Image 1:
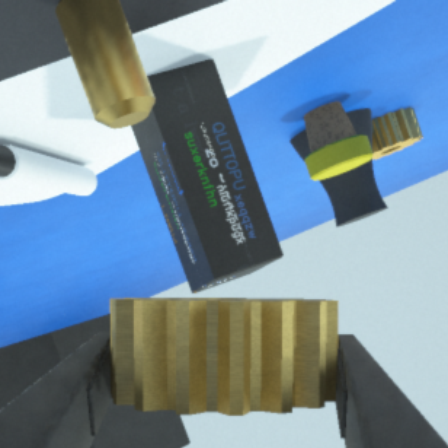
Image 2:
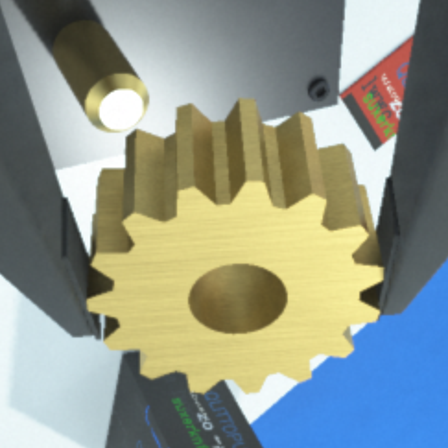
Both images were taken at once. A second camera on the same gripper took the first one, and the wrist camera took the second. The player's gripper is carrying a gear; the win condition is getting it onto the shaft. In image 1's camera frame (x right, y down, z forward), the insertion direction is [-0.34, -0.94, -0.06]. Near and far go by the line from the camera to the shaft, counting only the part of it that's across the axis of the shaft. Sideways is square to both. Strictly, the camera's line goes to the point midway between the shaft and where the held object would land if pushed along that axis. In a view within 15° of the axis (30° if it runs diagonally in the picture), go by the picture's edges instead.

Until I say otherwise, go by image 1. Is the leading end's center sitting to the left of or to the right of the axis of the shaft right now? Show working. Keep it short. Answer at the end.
Leading end at (224, 299), shaft at (129, 120)
Gap along the axis ≈ 36.6 mm
Pushed straight on, it lands at (155, 108)
Its miss has a component of 28.9 px to the right
Scale that way ≈ 5.5 px/mm
Offset = 28.9 / 5.5 = 5.3 mm
Answer: right
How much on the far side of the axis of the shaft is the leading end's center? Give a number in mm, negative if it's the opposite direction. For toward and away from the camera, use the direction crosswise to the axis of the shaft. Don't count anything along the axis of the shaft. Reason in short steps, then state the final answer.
Image 1: leading end at (224, 299), shaft at (129, 120)
Image 2: leading end at (231, 216), shaft at (121, 109)
Let g be the gap along the axis, d the offset away from image 1's camera, and s the offset to the right in image 1
s ≈ 5.3 mm
In image 1 it looks 34.8 mm out along the axis: 0.96 g + 0.26 d = 34.8
In image 2 it looks 21.5 mm out along the axis: 0.58 g + 0.74 d + 0.34 s = 21.5
Solving: g = 36.9 mm, d = -2.3 mm
Answer: -2.3
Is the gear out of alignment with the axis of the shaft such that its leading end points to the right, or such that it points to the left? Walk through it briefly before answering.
Leading end at (224, 299)
10 mm back along its center line: (224, 353)
If it were straight, that would be at (243, 350)
The difference has a component of 18.7 px to the left
At about 5.41 px/mm, that's 18.7 / 5.41 = 3.5 mm
Its back end leans asin(3.5 / 10) = 20° that way, so its leading end points to the right
Answer: right
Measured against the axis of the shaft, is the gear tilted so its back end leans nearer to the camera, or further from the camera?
further
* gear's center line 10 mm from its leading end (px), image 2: (235, 260)
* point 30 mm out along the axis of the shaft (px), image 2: (184, 208)
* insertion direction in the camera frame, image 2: [-0.44, -0.67, 0.60]
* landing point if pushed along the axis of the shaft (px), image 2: (149, 94)
